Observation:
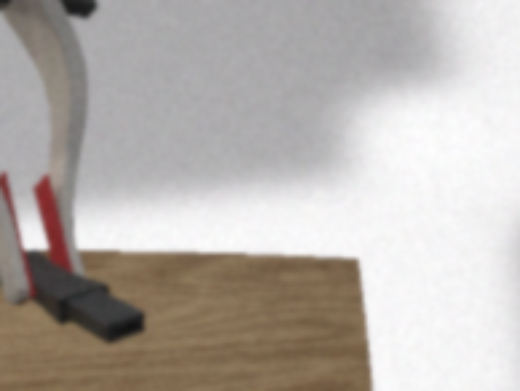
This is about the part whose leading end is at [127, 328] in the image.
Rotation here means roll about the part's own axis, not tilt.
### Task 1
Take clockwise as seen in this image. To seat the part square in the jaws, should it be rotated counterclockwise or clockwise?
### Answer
clockwise
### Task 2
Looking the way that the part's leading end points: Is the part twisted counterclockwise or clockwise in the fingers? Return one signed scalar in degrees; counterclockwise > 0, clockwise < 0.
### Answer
-15
